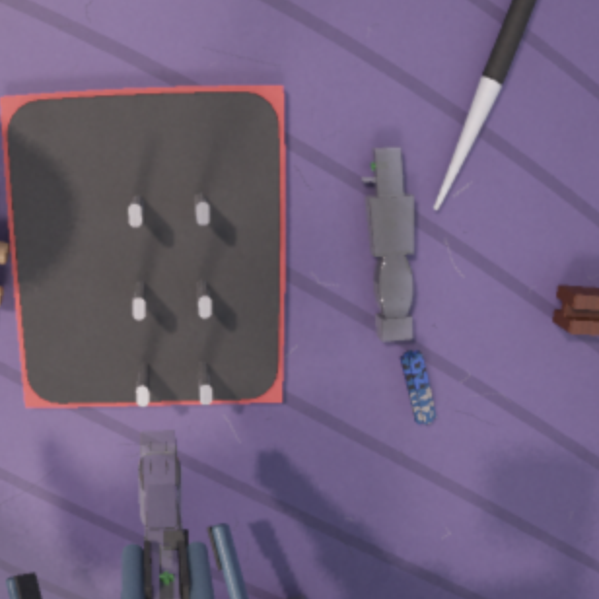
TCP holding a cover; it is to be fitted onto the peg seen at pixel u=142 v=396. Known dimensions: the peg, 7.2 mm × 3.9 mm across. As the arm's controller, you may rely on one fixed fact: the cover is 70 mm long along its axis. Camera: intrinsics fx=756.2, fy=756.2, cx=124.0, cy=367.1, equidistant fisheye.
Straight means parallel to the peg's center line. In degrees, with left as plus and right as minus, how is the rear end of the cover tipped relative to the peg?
-2°

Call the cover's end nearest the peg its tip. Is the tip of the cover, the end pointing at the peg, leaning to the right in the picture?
No

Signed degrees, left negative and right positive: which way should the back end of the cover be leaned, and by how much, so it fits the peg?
-2°

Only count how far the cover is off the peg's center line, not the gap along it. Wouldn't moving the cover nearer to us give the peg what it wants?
No

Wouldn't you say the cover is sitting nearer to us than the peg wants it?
Yes

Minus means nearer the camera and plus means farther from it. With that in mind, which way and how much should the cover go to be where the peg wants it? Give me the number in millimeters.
+8 mm

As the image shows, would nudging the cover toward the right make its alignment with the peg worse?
Yes
